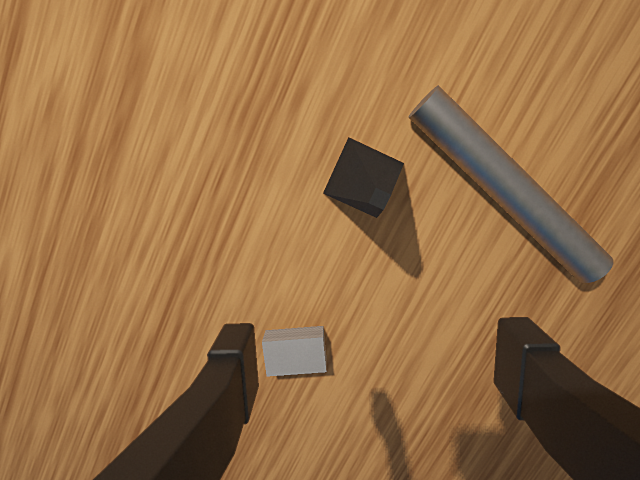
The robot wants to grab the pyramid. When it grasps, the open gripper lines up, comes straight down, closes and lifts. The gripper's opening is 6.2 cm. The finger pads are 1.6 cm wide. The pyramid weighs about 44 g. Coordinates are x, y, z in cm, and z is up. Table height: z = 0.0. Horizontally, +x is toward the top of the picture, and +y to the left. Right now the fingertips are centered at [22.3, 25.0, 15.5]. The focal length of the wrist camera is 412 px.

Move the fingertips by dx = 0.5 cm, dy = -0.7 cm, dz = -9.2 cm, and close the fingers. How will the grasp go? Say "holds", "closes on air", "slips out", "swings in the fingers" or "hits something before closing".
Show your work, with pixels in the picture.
Open fingertips: [303, 249] and [434, 245]
Their height above the table: 6.3 cm
Way in: clear.
Between the pads: nothing. They close 0.8 cm to the side of it.
Answer: closes on air
